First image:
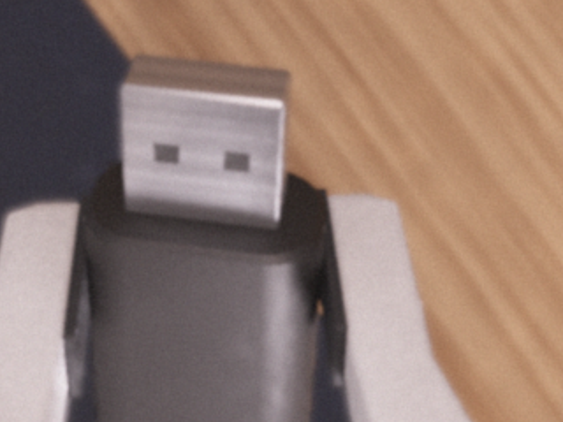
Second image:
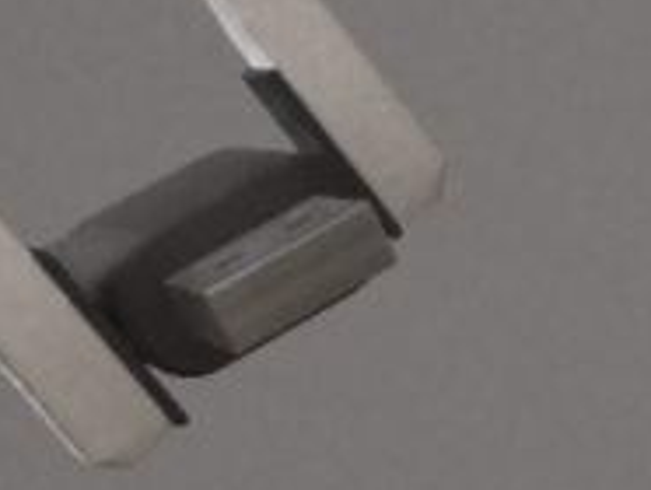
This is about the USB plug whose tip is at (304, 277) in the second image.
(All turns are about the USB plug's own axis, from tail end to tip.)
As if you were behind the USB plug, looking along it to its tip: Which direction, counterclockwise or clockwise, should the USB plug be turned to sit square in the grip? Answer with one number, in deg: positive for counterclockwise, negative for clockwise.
-11
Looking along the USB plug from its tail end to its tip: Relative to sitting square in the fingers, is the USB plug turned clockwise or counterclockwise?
Counterclockwise
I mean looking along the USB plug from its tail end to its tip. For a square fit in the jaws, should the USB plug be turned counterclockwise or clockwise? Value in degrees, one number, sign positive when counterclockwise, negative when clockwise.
-11
